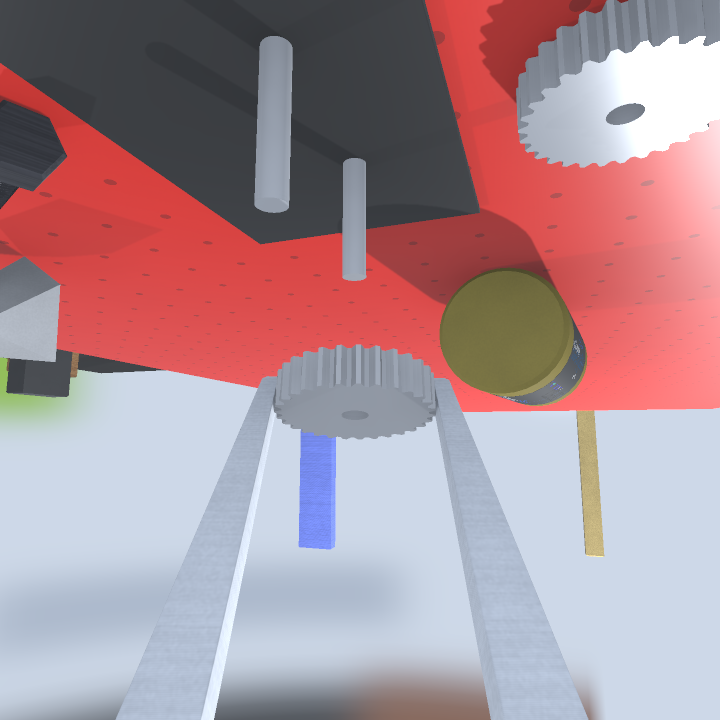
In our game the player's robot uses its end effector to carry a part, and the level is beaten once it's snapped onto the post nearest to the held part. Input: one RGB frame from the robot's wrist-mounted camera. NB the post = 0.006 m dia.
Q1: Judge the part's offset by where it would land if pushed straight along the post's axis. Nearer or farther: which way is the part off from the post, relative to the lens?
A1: Farther
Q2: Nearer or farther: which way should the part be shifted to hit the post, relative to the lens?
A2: Nearer
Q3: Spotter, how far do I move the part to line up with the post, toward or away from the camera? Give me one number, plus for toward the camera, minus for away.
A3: +7.3 mm
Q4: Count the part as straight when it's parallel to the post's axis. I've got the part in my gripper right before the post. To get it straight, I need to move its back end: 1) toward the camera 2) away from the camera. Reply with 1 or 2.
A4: 2
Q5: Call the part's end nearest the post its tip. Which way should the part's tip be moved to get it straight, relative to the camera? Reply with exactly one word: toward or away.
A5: toward
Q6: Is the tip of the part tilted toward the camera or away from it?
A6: away
